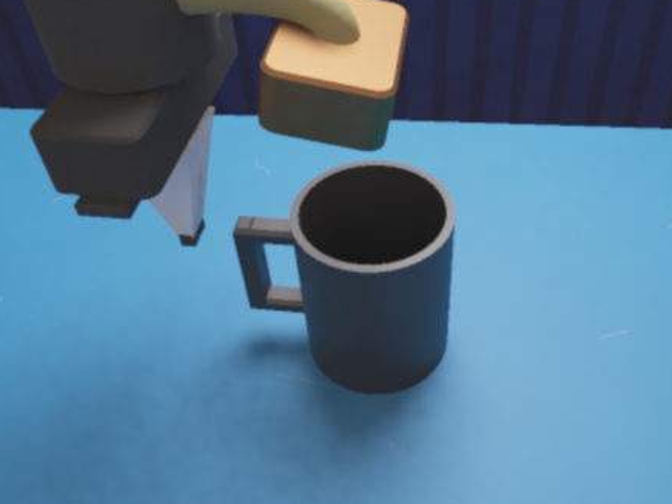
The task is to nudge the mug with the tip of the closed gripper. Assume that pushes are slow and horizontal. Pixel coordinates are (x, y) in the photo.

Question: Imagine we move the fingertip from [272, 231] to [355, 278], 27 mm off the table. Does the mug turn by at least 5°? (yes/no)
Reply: yes
